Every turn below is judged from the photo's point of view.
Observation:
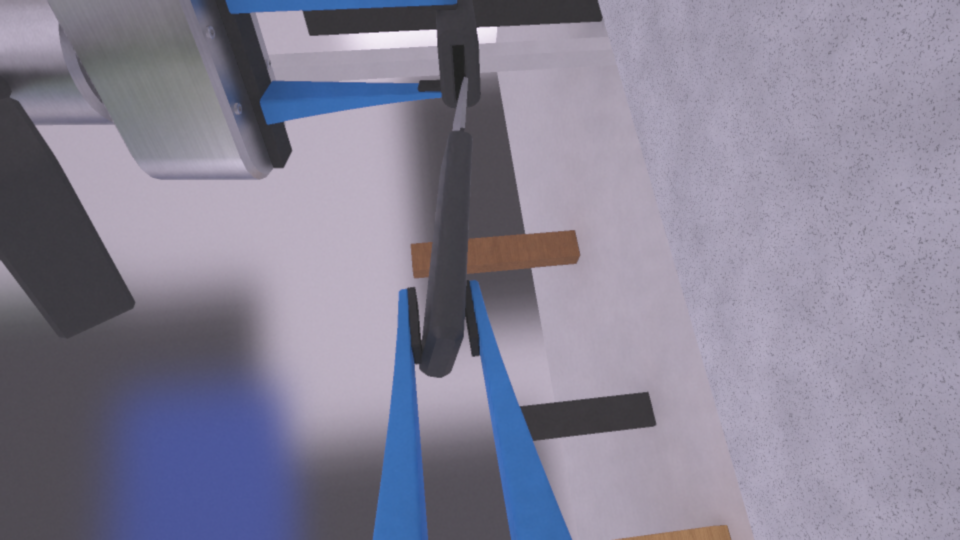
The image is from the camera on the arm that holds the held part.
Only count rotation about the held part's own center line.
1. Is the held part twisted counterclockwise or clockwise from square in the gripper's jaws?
Clockwise

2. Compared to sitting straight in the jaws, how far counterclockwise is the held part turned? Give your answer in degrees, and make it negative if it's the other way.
-15
